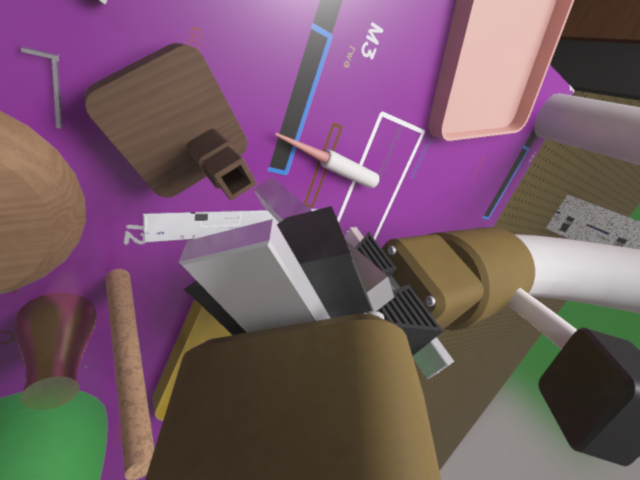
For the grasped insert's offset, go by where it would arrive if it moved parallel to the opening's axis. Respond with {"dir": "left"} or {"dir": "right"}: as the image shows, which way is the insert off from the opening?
{"dir": "right"}

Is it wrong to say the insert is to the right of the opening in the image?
No

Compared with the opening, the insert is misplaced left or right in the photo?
Right

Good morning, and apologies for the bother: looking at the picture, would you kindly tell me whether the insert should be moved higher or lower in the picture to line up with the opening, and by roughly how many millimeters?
Lower, by 2.6 mm

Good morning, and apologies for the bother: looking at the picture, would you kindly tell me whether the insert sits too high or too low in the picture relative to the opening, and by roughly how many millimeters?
Too high, by 2.6 mm
